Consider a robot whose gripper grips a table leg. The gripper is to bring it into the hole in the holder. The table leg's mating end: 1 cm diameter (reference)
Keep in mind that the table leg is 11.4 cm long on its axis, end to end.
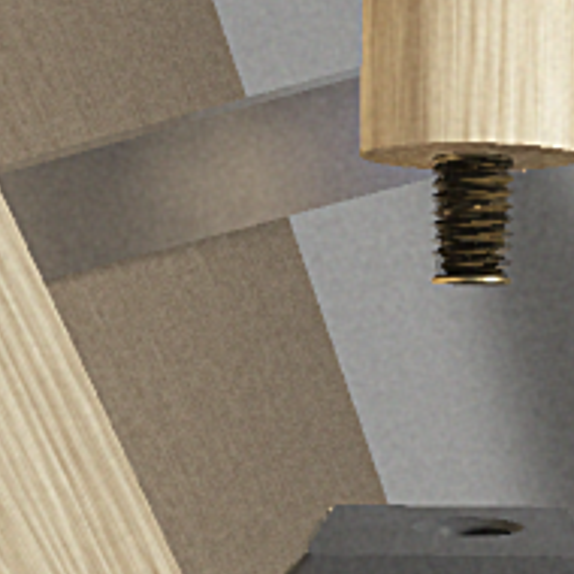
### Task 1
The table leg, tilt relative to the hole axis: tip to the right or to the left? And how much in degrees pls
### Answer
0 degrees
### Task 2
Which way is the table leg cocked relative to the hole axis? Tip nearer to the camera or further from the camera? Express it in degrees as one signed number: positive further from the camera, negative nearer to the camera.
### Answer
0
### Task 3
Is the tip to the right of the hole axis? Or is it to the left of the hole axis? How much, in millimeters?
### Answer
0 mm
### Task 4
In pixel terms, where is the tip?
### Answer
(471, 284)
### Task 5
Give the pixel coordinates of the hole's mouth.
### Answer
(468, 526)
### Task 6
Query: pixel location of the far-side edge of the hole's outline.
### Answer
(468, 518)
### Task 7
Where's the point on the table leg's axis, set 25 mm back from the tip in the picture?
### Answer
(474, 68)
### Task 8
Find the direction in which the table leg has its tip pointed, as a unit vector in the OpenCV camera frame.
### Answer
[-0.01, 1.00, 0.10]
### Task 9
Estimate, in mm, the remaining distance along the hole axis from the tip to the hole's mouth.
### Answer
29 mm
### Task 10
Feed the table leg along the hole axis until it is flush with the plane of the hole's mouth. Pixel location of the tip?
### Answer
(468, 526)
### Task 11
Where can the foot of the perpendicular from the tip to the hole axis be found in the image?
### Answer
(471, 284)
